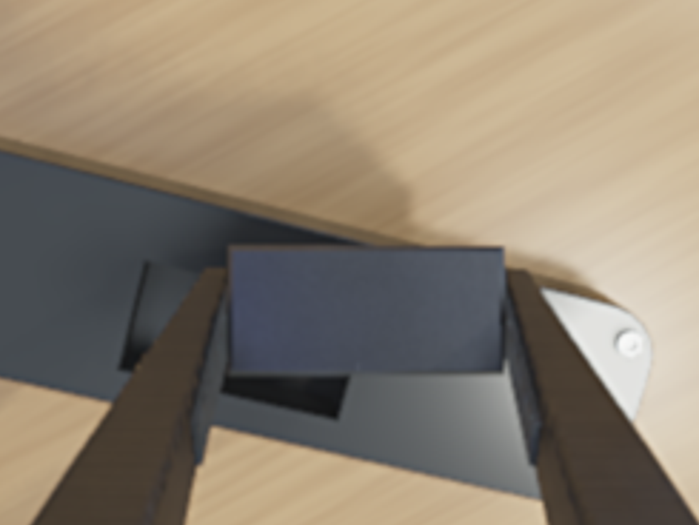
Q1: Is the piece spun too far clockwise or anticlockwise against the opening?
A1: anticlockwise

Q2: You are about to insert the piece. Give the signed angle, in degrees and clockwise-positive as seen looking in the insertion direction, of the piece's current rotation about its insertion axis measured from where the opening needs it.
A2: -15°

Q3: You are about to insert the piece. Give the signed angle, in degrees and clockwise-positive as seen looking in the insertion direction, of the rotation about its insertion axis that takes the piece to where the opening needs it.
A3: +15°

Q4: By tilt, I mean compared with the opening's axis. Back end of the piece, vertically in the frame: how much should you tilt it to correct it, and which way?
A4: 10°, down

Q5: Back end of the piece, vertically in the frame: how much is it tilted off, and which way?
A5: 10°, up

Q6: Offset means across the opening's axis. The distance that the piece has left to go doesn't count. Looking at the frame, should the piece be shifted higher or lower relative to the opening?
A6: Lower

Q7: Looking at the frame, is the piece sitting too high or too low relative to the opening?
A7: Too high

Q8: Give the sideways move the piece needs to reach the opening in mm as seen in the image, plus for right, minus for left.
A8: -19.9 mm

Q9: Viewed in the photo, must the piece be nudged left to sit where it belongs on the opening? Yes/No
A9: Yes

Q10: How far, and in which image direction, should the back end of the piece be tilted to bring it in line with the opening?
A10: 5° to the right
